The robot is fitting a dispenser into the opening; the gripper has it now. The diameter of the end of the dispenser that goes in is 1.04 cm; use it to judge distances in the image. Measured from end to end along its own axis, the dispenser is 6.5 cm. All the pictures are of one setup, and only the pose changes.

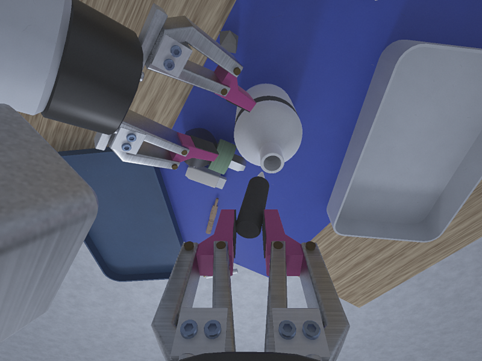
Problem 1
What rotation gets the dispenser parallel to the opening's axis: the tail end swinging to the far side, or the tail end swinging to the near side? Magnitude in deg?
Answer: 3 degrees to the far side
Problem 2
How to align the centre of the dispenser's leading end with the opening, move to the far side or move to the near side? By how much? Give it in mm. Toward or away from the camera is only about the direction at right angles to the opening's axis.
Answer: 4.2 mm to the near side
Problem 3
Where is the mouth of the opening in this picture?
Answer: (272, 163)
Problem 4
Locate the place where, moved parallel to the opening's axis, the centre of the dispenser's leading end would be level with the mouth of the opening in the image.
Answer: (261, 169)

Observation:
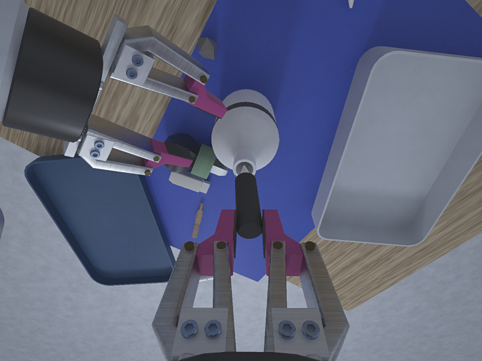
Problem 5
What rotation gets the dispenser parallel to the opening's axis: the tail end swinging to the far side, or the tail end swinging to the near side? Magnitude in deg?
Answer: 4 degrees to the near side
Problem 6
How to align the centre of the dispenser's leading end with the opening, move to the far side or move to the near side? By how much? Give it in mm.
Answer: 4.2 mm to the far side
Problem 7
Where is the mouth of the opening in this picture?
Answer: (244, 169)
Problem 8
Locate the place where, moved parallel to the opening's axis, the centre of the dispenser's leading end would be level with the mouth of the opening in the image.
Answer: (244, 164)

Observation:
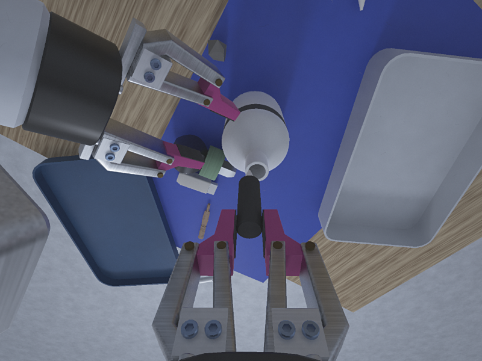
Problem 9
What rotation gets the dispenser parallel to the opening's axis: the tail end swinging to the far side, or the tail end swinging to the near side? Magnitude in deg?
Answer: 0 degrees
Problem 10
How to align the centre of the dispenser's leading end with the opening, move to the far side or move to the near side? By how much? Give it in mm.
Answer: 2.1 mm to the far side
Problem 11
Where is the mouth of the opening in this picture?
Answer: (256, 171)
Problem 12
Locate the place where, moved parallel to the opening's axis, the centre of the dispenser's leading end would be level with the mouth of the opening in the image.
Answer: (249, 169)

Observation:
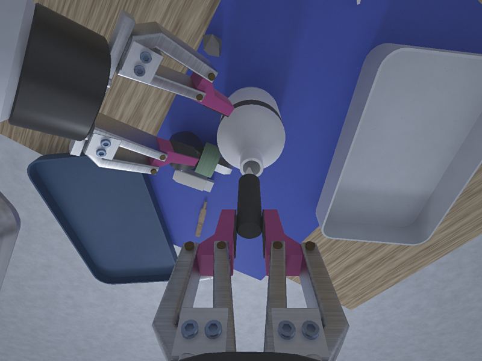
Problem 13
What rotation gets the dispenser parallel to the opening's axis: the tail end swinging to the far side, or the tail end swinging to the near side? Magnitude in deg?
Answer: 2 degrees to the near side
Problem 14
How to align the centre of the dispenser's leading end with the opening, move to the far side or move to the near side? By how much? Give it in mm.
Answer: 0.6 mm to the far side
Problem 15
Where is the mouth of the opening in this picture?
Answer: (251, 168)
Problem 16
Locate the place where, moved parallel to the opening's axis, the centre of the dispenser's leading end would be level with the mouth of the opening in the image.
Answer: (249, 167)

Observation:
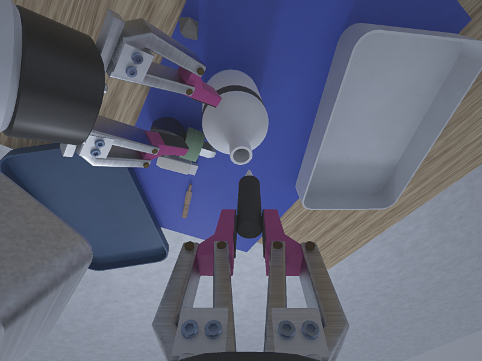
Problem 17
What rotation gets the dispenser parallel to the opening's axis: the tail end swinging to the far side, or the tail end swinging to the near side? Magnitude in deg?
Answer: 8 degrees to the far side
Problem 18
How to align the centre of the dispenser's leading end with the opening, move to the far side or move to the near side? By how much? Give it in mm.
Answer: 3.3 mm to the near side
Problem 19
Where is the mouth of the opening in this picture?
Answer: (241, 155)
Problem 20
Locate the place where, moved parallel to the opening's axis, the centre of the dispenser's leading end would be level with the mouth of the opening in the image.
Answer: (246, 158)

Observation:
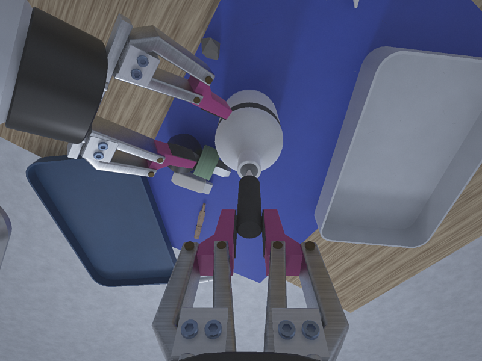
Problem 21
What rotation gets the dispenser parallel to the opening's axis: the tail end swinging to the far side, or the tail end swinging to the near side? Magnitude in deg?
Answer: 0 degrees
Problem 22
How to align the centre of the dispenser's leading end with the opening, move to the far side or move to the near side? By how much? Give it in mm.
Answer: 0.0 mm
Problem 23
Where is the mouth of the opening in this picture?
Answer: (249, 171)
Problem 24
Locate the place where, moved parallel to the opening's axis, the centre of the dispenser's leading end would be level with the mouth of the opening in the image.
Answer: (249, 171)
